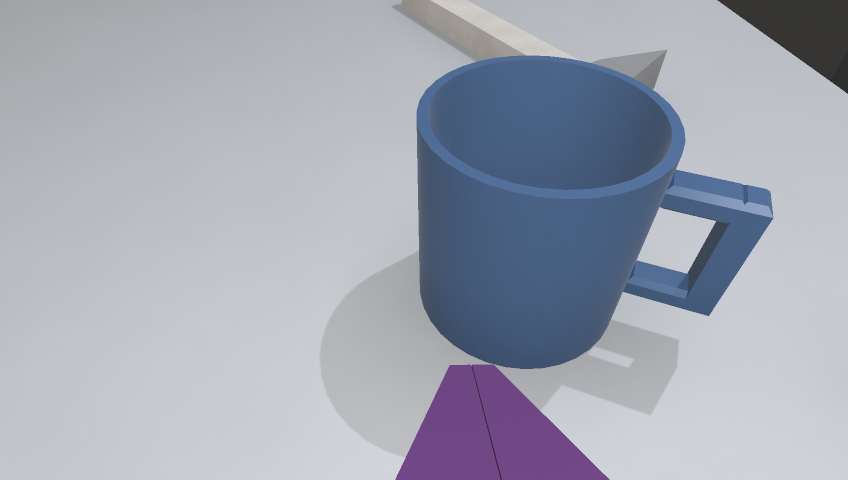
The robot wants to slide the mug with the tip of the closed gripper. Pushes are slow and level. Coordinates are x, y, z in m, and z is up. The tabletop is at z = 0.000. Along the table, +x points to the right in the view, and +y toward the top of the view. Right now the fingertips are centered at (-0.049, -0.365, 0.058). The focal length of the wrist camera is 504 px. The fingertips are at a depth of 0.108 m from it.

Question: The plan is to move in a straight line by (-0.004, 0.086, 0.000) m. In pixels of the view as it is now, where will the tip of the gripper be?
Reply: (441, 158)

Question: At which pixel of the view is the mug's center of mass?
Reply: (541, 229)

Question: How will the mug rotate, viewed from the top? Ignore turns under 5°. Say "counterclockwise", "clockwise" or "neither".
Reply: clockwise
